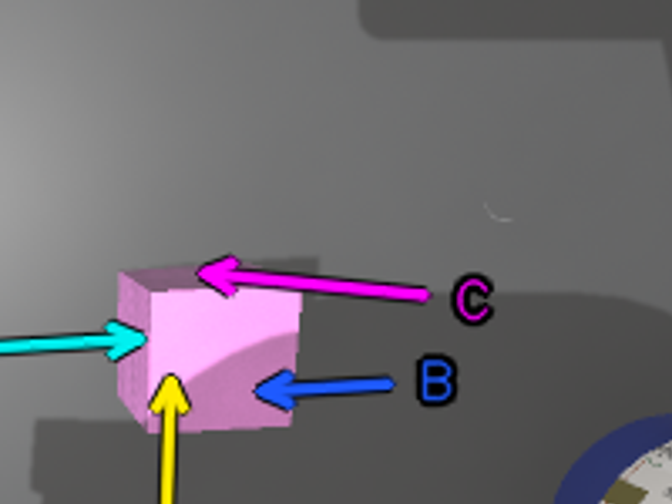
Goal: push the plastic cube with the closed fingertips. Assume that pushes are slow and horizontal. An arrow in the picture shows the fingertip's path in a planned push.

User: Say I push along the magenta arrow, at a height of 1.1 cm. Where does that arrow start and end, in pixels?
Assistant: From (423, 295) to (204, 273)

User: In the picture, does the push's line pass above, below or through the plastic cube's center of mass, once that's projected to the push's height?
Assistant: Above it

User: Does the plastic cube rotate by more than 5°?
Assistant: Yes.
